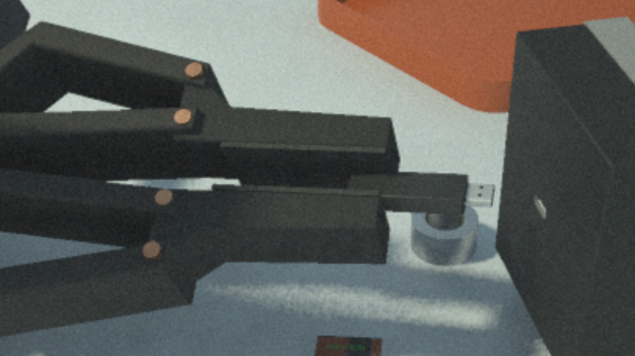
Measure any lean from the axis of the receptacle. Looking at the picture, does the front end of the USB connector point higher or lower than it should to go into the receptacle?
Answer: lower

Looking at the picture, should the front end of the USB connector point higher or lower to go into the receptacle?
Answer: higher

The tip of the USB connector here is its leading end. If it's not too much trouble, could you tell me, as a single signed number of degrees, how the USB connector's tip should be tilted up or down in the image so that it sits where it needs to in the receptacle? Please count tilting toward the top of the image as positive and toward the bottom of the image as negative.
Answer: +11°

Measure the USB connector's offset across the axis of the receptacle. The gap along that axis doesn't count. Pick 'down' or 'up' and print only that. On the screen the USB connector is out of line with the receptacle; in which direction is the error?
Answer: up

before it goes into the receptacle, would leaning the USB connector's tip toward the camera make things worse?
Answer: yes

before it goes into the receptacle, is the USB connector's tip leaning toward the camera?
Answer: yes
